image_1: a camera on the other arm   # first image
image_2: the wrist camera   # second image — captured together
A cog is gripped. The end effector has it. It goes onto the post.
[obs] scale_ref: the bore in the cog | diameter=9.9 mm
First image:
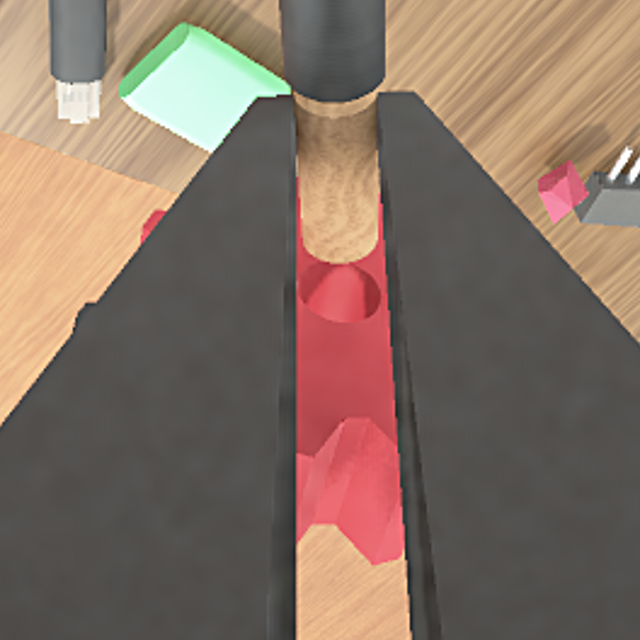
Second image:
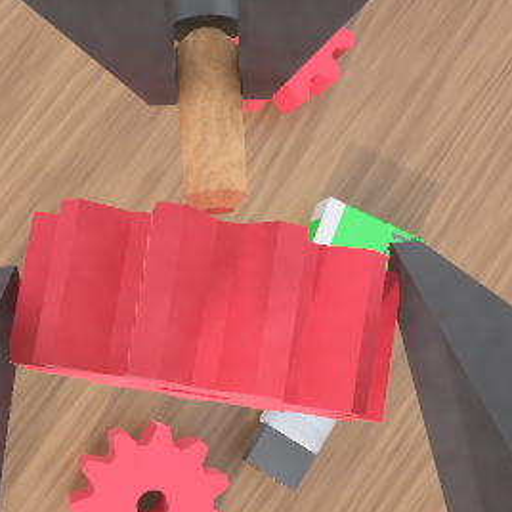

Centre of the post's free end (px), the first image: (340, 248)
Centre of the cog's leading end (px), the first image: (339, 290)
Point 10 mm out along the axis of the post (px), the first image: (342, 308)
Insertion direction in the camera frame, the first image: [-0.01, -0.76, -0.65]
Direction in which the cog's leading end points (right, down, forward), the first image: [0.20, -0.76, -0.62]
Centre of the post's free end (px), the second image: (217, 211)
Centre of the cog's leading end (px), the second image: (217, 249)
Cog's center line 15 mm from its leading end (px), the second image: (199, 362)
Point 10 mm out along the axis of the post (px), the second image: (221, 285)
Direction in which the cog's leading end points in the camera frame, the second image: [0.15, -0.98, 0.13]
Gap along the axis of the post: 0.005 m
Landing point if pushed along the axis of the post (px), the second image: (214, 209)
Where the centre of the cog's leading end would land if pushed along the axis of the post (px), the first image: (338, 257)
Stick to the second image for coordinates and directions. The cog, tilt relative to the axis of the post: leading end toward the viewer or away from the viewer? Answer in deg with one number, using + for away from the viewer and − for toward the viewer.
1
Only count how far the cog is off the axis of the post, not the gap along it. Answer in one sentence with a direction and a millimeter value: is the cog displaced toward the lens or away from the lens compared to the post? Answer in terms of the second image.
It is displaced 1 mm toward the lens.
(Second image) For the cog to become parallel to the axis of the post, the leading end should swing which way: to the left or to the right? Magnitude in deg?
Left, 13 degrees
